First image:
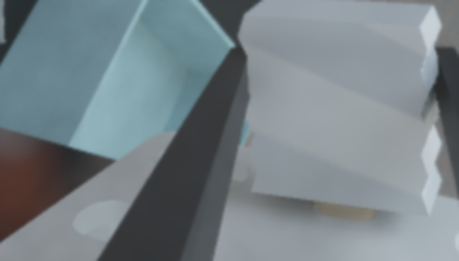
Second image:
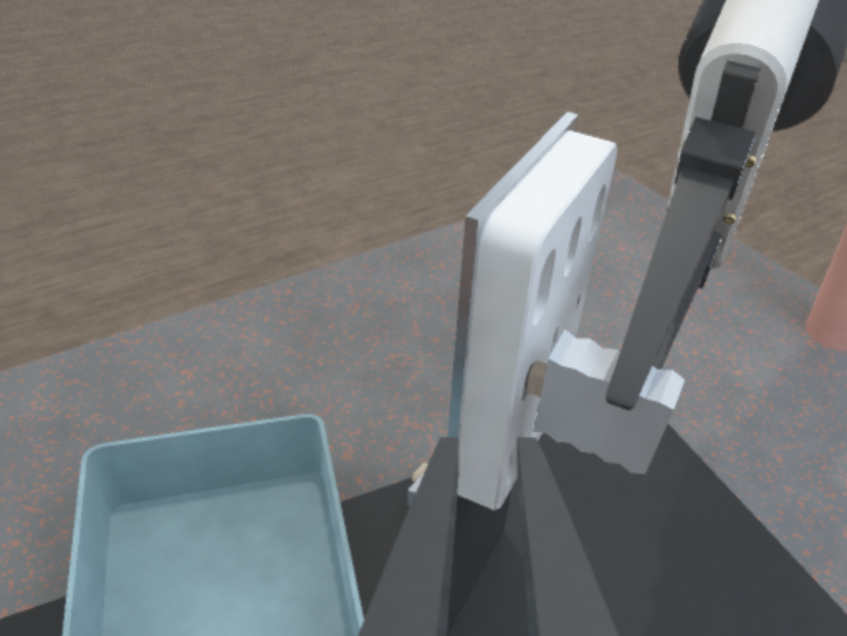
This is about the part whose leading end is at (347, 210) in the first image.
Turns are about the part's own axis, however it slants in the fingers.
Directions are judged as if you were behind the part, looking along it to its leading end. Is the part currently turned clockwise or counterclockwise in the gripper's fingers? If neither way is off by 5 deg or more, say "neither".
Clockwise

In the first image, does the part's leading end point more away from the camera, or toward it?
Away

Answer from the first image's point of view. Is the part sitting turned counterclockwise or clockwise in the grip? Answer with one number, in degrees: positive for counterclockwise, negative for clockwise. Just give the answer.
-17.1

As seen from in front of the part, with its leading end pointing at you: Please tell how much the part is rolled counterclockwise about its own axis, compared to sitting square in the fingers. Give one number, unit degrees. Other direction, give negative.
+17.1
